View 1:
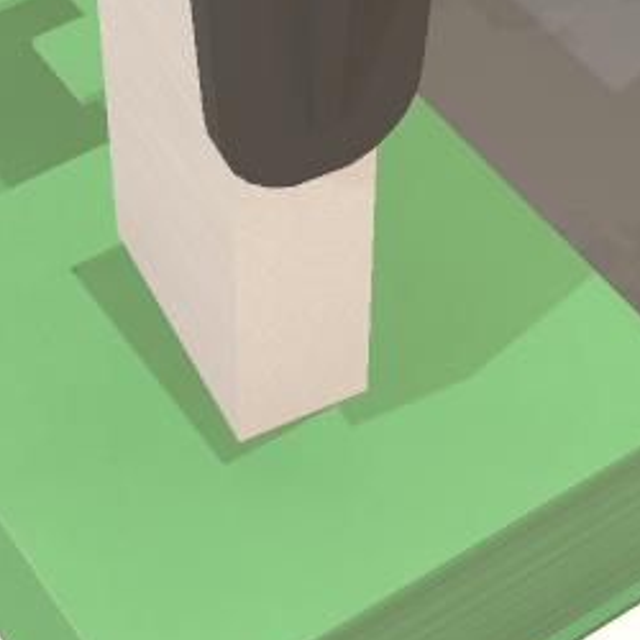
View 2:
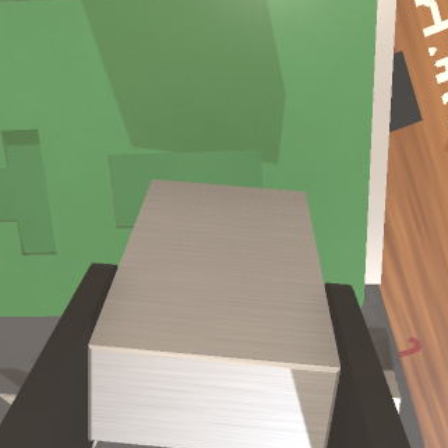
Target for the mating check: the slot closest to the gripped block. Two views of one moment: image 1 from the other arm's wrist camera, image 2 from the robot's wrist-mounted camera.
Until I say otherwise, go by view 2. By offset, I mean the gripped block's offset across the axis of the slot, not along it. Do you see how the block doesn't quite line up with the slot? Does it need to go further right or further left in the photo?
It needs to go further left.
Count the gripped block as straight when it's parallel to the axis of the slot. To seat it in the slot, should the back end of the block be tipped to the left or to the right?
left
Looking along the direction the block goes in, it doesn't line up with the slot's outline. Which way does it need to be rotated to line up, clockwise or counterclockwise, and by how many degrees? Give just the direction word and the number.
counterclockwise 7
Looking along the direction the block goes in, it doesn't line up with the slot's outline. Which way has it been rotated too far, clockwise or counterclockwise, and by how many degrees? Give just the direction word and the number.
clockwise 7
